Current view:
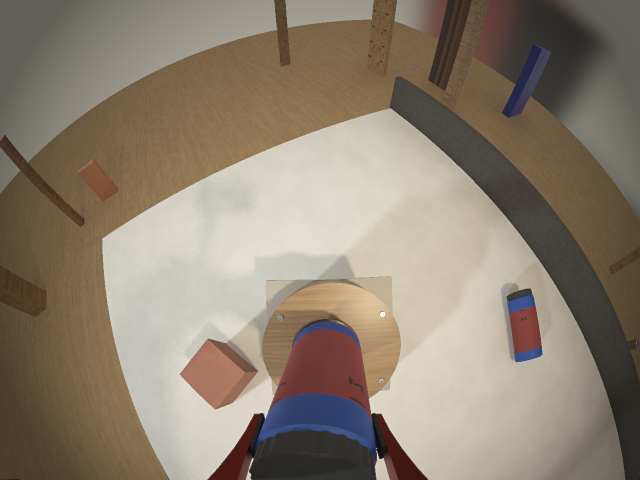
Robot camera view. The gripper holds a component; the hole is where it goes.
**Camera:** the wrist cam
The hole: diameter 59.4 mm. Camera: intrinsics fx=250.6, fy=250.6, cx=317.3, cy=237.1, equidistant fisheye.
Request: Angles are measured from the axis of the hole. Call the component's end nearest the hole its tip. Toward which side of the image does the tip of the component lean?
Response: Right

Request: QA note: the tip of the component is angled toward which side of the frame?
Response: Right

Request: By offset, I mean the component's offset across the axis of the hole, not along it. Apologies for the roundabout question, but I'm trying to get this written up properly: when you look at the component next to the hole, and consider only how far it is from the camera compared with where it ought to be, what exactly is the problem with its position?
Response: It's too close to the camera

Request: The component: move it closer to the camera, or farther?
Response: Farther

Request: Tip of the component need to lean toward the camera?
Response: No

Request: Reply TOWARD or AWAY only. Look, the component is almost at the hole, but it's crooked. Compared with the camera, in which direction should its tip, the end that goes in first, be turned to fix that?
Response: AWAY

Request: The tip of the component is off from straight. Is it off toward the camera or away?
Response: toward
